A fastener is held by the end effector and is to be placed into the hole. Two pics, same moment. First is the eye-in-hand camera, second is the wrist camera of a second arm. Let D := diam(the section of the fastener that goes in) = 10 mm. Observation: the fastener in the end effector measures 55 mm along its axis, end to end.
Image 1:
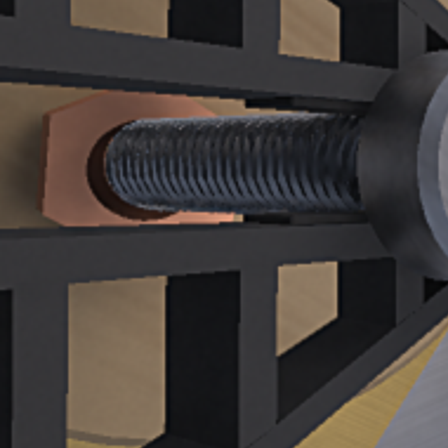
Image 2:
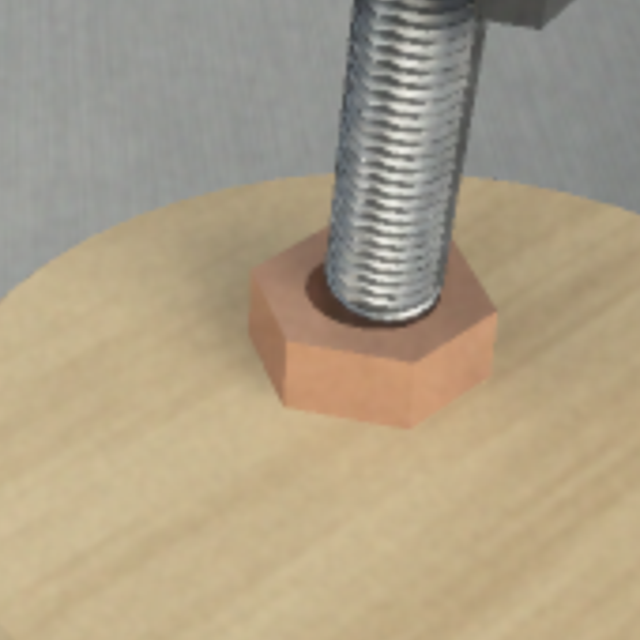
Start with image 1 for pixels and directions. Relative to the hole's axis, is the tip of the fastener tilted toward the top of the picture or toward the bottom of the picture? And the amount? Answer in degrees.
Down, 3 deg
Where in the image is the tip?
(150,164)
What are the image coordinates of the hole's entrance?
(147,170)
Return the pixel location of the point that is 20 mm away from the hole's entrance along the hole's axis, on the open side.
(187,186)
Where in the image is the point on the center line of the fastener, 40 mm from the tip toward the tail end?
(395,165)
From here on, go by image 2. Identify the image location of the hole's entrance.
(373,289)
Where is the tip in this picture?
(383,275)
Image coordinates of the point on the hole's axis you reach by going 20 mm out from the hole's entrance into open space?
(388,81)
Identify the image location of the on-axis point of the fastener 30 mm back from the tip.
(418,30)
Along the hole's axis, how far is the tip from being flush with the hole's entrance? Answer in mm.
1.6 mm
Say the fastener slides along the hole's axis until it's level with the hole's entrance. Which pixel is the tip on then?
(382,291)
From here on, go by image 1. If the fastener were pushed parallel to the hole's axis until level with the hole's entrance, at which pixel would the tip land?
(147,163)
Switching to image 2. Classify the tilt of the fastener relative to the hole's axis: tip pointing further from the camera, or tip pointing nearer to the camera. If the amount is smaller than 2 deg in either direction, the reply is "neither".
Further
